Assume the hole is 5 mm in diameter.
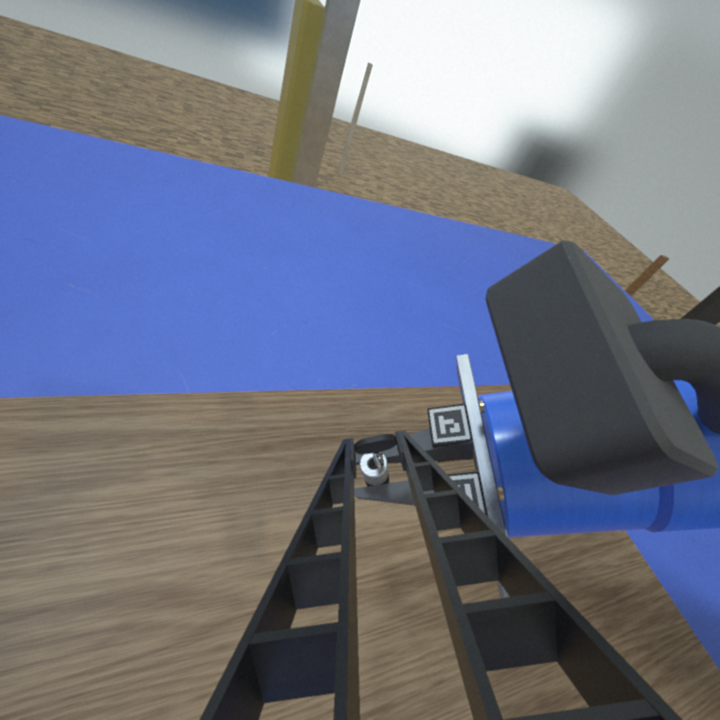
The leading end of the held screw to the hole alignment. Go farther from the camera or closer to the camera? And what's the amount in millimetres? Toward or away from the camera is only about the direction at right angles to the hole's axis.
farther, 1.6 mm
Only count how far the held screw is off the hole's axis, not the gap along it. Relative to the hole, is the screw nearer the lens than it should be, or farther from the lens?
Nearer
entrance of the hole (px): (373, 463)
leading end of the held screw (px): (379, 463)
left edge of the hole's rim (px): (367, 464)
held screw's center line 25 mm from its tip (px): (375, 442)
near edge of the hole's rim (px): (374, 469)
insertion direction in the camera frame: [0.10, 0.54, 0.84]
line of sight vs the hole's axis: 17°
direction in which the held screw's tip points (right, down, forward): [0.11, 0.54, 0.84]
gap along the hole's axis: 2.7 mm
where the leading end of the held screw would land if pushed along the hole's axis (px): (380, 465)
